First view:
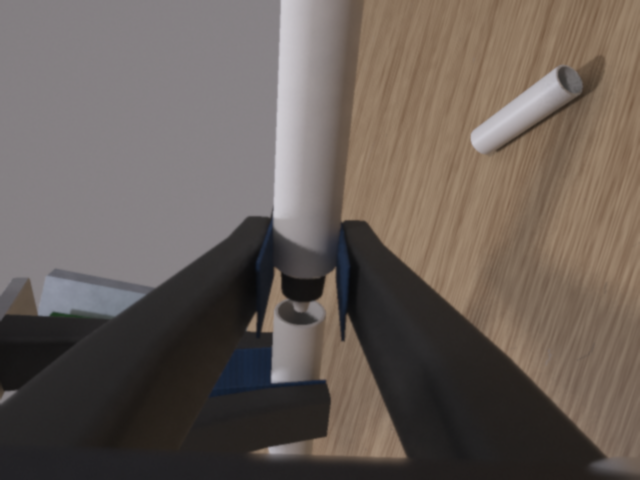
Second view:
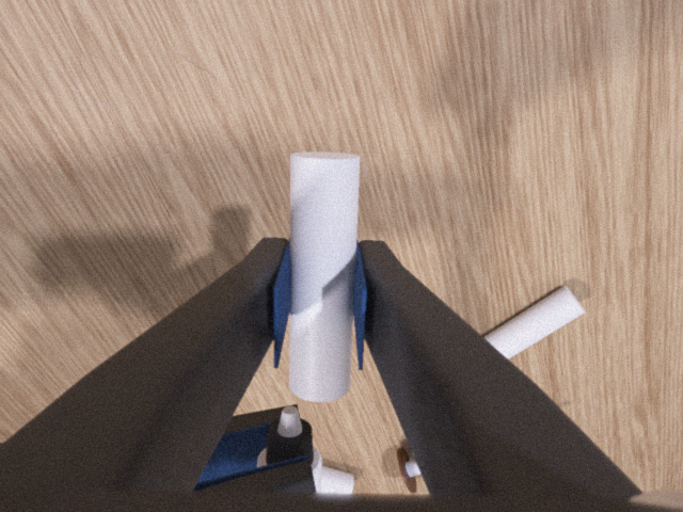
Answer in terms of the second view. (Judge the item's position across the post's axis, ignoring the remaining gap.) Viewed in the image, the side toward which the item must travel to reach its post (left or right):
Left

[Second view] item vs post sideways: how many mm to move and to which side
7.2 mm, left

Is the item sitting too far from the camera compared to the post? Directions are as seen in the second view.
Yes
